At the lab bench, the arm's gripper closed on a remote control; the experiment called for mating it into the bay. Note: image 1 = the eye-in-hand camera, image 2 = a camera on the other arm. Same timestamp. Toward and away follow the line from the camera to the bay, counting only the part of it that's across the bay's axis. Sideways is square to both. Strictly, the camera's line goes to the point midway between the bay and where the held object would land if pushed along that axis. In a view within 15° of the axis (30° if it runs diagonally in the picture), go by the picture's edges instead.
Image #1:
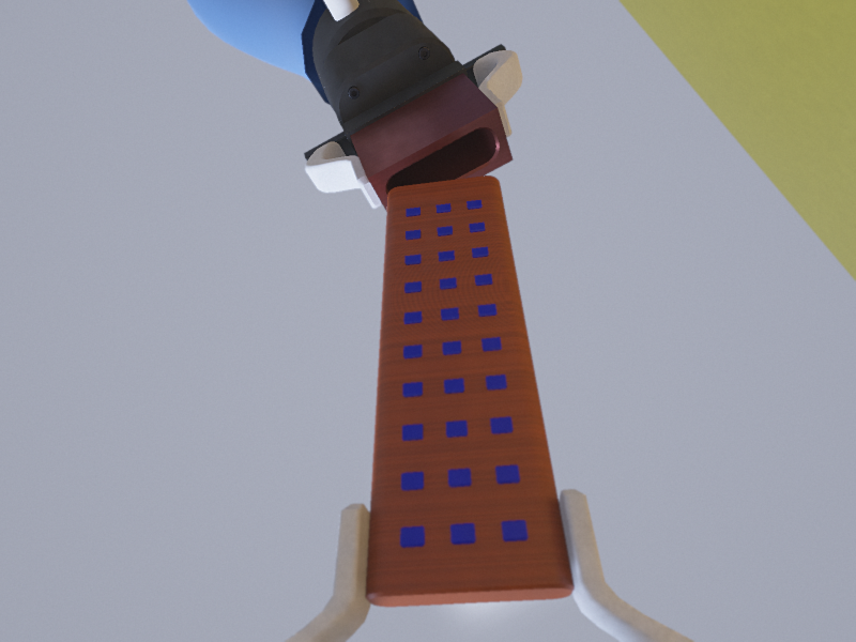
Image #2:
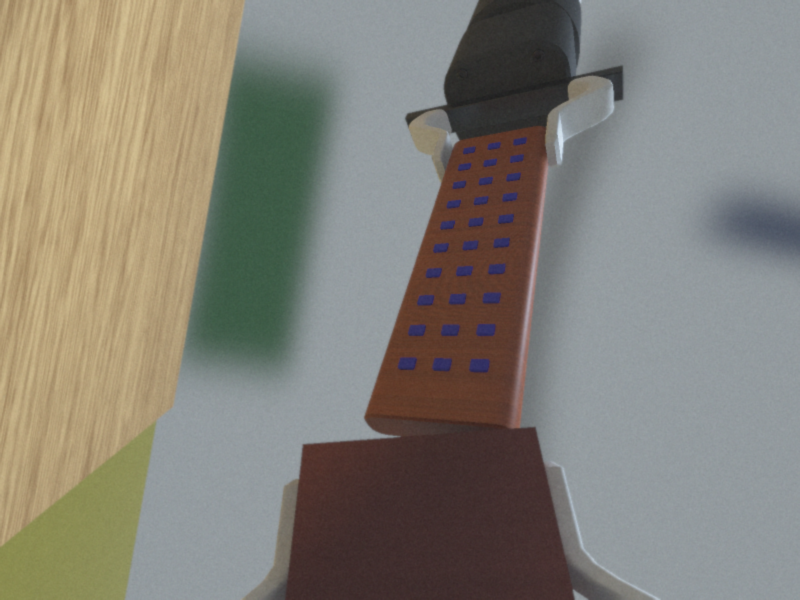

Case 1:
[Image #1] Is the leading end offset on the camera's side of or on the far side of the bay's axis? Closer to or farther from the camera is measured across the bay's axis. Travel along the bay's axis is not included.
Far side
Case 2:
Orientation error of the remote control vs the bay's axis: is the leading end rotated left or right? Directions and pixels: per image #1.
Right
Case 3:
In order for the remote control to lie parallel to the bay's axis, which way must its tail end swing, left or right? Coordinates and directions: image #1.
Right
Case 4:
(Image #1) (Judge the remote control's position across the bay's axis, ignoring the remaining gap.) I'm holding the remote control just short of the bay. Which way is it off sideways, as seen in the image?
Left.
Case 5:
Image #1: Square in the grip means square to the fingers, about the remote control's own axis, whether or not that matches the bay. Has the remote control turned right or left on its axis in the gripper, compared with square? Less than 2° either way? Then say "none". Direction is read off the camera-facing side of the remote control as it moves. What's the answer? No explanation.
none
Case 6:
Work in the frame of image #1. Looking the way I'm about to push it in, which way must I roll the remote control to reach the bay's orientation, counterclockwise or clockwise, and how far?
Counterclockwise, 14°.
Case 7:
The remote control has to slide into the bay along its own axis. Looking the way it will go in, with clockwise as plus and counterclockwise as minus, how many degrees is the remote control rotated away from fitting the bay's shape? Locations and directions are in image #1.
+14°
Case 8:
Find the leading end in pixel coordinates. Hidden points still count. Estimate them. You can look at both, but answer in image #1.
[443, 193]
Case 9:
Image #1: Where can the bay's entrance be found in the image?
[442, 168]
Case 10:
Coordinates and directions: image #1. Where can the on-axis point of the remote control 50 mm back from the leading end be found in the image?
[449, 290]
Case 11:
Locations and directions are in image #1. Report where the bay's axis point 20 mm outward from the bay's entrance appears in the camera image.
[459, 195]
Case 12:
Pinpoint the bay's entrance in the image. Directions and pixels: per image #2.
[421, 455]
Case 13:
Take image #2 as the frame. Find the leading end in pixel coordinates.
[436, 431]
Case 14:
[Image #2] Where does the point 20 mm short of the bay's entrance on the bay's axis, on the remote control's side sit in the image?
[417, 384]
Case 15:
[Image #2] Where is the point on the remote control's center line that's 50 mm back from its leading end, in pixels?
[467, 290]
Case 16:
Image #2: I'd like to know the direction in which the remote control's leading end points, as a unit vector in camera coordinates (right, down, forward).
[-0.25, 0.76, -0.60]
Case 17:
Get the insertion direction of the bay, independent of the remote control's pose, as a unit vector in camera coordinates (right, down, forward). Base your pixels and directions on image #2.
[0.03, 0.76, -0.65]
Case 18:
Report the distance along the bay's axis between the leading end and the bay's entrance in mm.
7.9 mm
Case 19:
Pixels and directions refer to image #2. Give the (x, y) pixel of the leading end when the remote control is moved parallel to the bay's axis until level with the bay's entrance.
[438, 461]
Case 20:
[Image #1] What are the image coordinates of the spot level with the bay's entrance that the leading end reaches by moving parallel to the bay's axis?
[437, 183]
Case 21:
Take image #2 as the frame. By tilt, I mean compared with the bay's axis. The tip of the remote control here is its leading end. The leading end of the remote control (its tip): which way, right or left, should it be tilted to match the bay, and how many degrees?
Right, 16°
